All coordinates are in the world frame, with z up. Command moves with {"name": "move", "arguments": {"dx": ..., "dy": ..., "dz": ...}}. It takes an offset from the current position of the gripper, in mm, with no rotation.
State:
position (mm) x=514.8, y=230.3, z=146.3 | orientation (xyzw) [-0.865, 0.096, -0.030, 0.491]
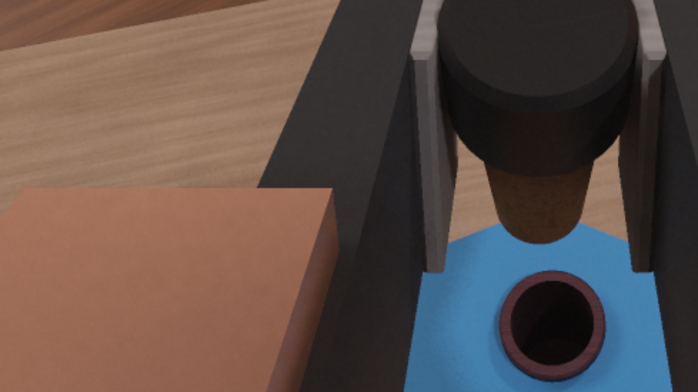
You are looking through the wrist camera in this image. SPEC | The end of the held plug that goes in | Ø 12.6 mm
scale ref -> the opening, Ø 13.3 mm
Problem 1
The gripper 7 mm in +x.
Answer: {"name": "move", "arguments": {"dx": 7.0, "dy": 0.0, "dz": 0.0}}
